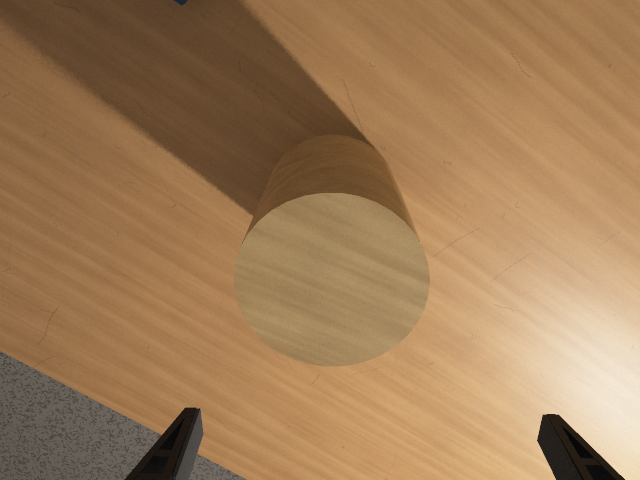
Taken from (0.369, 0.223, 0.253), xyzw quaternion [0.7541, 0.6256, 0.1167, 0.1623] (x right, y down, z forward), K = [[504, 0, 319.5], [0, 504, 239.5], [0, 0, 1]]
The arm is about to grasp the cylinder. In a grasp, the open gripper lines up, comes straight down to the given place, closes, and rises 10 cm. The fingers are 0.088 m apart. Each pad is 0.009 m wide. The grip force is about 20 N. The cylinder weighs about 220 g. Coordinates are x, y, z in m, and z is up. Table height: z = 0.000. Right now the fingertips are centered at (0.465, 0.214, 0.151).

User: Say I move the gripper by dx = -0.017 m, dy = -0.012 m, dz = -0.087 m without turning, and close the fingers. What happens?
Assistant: It's held firmly, and lifts cleanly.
